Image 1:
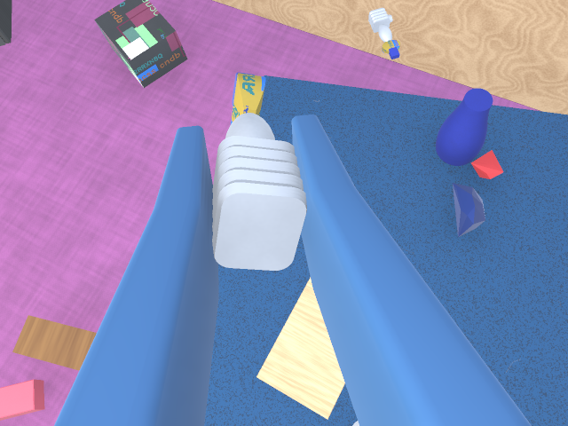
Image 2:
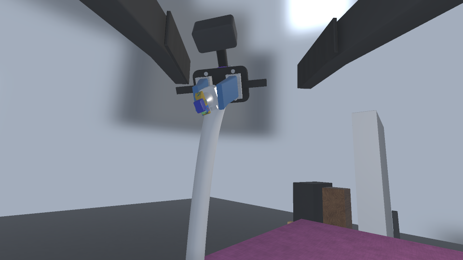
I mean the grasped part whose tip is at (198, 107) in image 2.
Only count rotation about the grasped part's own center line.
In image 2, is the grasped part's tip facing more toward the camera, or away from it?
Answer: toward
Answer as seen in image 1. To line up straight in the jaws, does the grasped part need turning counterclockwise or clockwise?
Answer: counterclockwise
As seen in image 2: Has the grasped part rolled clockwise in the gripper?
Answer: no
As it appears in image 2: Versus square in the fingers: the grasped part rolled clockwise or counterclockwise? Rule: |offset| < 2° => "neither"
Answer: counterclockwise
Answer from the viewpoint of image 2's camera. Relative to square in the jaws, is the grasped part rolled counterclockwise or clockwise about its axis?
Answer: counterclockwise
